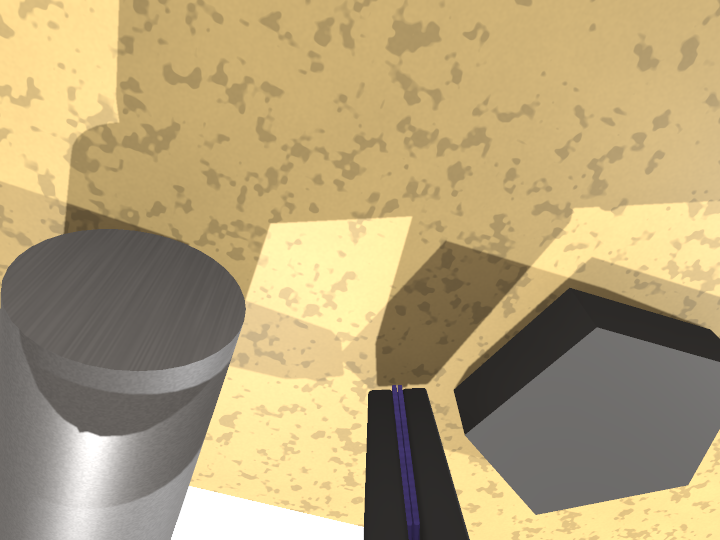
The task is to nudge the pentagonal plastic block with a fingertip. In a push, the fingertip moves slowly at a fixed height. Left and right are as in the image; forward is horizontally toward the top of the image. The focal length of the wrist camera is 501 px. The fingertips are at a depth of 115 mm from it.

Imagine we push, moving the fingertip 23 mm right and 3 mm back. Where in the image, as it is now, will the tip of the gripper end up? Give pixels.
(496, 415)

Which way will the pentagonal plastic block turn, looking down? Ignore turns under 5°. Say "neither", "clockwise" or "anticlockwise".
neither

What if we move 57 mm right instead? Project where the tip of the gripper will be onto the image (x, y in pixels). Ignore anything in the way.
(644, 403)
